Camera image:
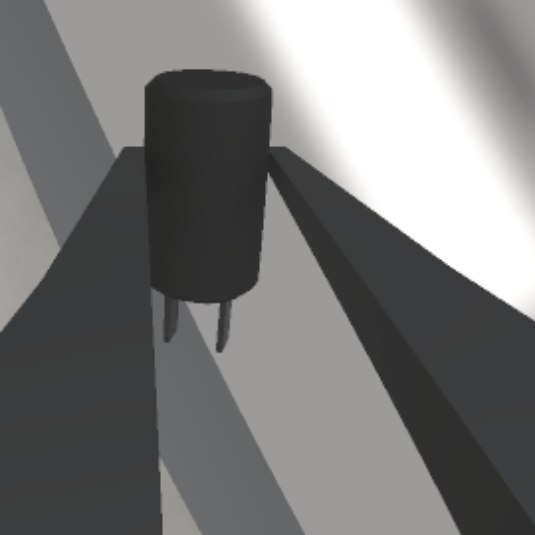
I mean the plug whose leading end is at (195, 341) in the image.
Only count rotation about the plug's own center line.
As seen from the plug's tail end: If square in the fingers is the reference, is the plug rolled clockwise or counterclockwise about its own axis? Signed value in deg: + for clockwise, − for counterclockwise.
+21

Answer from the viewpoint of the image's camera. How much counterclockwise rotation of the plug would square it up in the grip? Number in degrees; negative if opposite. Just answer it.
+21
